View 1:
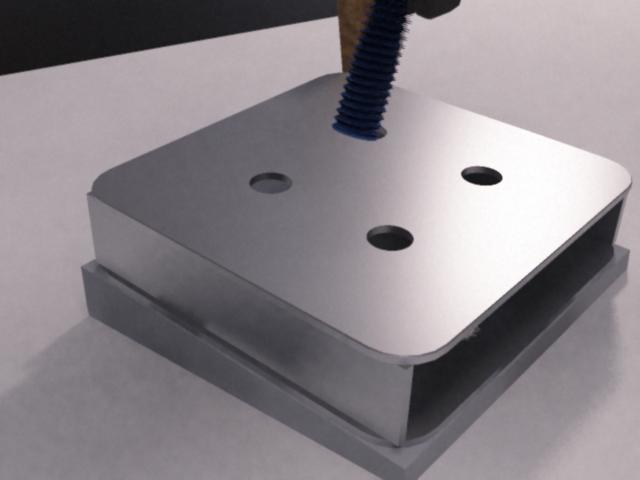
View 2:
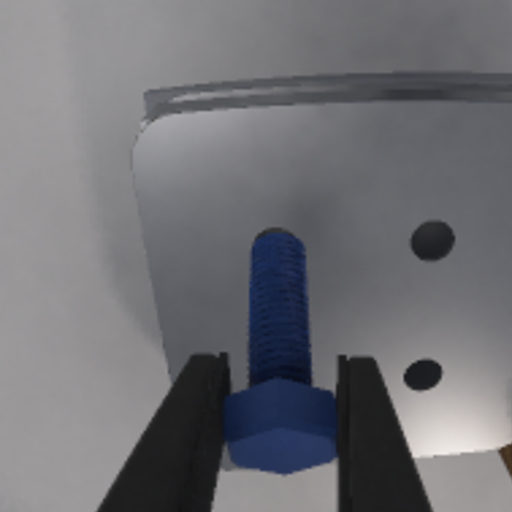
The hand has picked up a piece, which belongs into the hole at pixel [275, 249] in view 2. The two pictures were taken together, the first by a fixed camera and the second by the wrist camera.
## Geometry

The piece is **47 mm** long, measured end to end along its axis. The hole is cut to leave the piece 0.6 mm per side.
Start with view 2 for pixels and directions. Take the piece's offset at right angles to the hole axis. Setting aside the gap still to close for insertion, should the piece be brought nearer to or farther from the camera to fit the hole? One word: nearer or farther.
farther

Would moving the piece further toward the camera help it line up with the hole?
No

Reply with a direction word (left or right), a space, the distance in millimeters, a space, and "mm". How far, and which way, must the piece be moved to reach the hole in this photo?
left 0.6 mm

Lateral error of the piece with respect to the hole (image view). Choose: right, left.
Right

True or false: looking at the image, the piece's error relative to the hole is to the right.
True

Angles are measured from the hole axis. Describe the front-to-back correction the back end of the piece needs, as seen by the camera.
Leaning toward the camera
